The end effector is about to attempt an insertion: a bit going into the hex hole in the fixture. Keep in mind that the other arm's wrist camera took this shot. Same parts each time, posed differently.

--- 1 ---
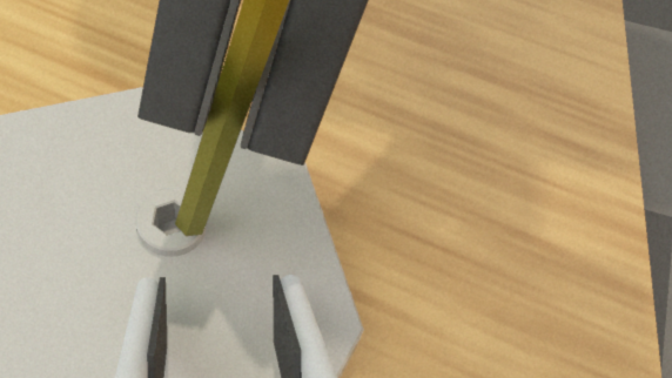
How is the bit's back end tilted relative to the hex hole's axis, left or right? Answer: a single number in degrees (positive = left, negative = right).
-9

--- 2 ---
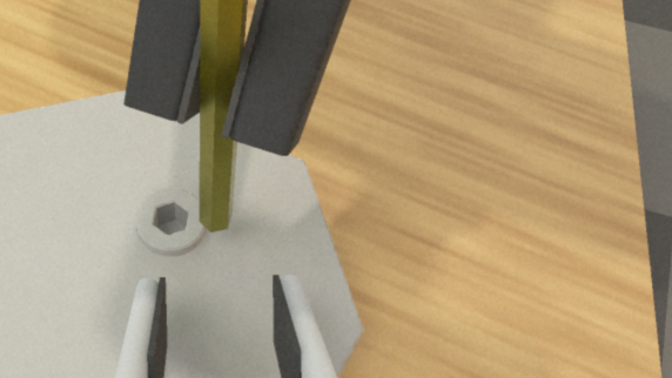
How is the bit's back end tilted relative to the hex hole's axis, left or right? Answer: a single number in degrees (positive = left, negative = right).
-1

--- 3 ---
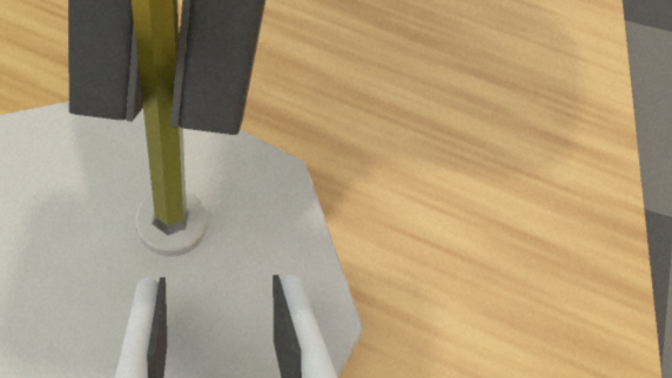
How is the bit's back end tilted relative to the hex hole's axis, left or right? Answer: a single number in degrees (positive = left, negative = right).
0

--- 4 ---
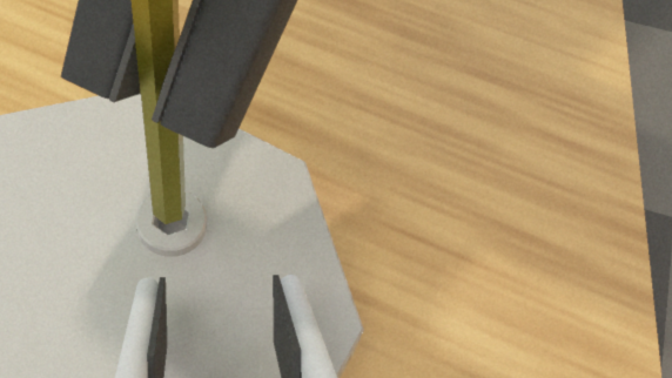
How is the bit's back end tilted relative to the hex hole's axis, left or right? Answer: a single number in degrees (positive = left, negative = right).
0

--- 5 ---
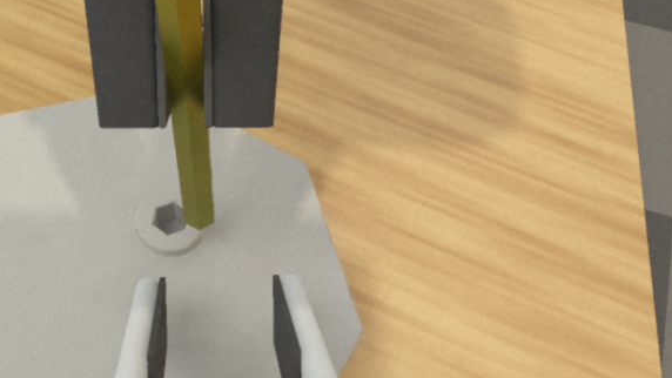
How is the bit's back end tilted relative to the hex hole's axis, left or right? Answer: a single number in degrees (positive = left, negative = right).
+2

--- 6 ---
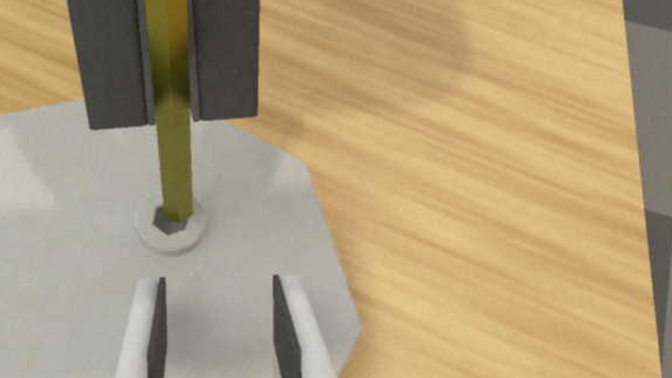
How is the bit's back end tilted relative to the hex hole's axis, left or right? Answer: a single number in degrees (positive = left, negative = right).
0

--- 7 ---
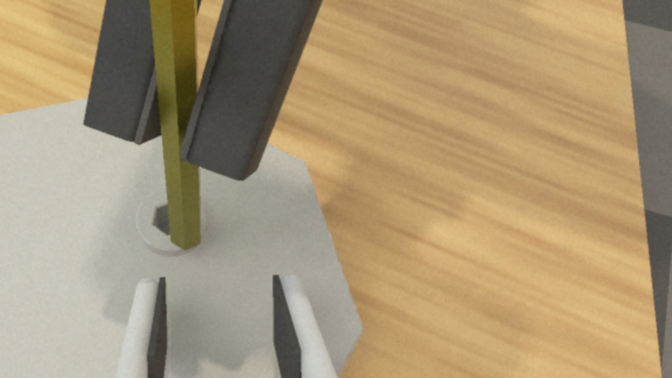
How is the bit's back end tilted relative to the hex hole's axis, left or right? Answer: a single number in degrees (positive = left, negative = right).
0

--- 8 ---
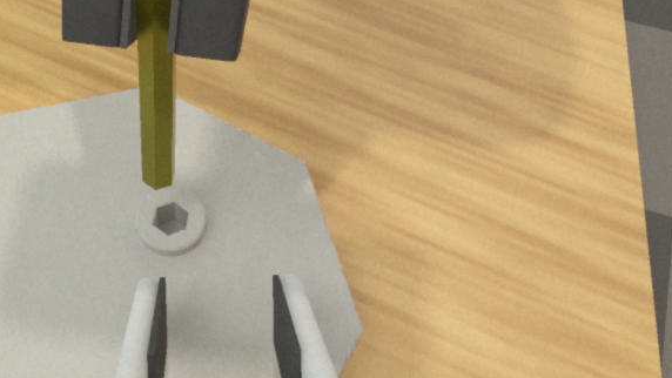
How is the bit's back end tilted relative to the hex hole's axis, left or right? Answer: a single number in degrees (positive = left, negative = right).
-3
